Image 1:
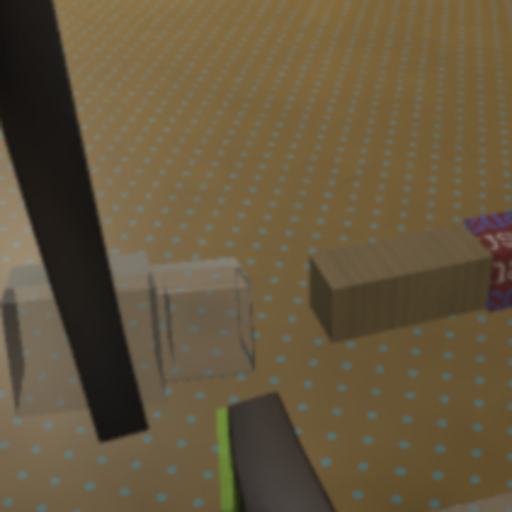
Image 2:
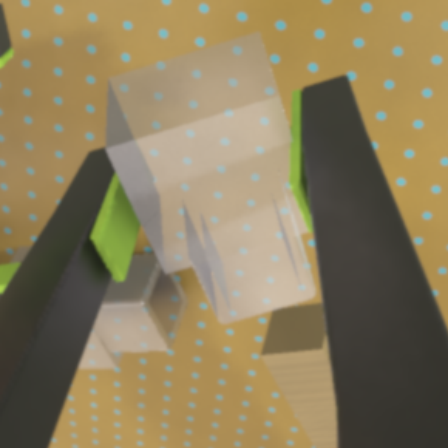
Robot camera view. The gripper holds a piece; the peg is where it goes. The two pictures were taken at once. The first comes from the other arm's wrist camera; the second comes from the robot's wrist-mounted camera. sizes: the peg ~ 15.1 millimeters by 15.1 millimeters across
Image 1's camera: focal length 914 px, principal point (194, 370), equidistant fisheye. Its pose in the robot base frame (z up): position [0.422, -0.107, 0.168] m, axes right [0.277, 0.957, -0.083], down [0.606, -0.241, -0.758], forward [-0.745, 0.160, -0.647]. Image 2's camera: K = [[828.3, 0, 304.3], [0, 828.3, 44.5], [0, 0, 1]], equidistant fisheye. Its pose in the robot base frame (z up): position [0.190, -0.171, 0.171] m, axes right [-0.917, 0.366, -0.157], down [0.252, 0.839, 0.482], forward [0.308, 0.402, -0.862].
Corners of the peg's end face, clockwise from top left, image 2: (272, 308), (331, 301), (322, 349), (260, 355)
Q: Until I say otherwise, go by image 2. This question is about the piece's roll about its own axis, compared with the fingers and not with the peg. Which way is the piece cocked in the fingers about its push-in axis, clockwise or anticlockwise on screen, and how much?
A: anticlockwise, 8°
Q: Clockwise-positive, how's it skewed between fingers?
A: -8°
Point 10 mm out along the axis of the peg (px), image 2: (281, 299)
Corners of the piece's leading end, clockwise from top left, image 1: (234, 256), (250, 279), (255, 375), (239, 343)
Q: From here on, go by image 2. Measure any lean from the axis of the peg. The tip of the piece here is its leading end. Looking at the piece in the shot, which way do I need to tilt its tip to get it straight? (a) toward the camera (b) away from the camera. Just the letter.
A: a
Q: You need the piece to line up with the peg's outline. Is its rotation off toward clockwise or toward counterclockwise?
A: It's off toward counterclockwise.
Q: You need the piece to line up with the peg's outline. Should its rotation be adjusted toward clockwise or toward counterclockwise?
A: It should be adjusted toward clockwise.
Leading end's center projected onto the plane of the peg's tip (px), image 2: (290, 333)
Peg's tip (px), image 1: (320, 298)
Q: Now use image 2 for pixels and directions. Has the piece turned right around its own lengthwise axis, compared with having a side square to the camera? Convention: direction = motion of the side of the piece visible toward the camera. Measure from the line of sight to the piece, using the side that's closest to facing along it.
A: No
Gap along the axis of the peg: 19 mm
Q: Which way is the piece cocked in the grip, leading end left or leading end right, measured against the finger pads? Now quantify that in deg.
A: Left, 5 degrees
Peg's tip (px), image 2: (296, 328)
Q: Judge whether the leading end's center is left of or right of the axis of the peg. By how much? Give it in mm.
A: Left, 2 mm
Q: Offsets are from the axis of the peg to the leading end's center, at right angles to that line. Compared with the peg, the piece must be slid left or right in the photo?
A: Right
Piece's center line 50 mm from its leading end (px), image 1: (21, 337)
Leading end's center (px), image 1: (244, 313)
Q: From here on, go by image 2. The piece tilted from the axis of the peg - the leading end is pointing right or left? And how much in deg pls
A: Left, 4 degrees
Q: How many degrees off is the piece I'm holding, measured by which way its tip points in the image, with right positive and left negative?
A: -4°
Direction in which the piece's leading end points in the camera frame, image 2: [0.23, 0.84, 0.49]
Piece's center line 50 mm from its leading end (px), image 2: (189, 94)
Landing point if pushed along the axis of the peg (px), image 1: (322, 297)
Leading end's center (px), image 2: (261, 277)
